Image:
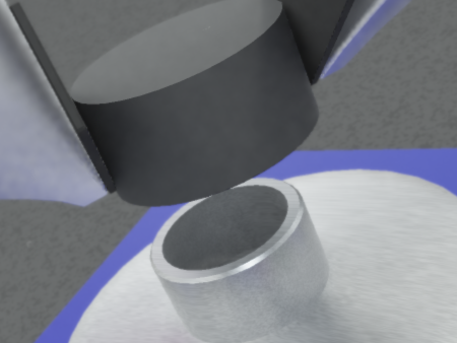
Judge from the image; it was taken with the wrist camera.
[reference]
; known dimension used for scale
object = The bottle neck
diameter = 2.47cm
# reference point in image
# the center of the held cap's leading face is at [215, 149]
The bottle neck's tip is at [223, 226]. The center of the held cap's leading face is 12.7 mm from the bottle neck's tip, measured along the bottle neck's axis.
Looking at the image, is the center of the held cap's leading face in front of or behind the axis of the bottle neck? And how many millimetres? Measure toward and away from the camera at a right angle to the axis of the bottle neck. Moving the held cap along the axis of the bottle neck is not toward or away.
In front, 1.1 mm
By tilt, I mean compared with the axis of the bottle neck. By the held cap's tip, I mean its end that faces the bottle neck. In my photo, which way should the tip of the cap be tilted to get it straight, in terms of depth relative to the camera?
Away from the camera
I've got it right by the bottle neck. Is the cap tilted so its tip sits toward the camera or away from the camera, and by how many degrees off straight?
Tip toward the camera, 6°
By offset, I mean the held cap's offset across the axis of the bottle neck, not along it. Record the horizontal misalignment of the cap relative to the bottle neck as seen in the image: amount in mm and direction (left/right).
3.6 mm right
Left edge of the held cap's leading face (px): [117, 192]
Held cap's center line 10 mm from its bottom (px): [189, 85]
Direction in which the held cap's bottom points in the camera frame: [0.38, 0.79, 0.48]
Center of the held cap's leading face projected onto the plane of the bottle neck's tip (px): [247, 219]
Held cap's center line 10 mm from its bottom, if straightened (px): [188, 88]
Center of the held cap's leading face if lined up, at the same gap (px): [191, 157]
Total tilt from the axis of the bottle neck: 6 deg
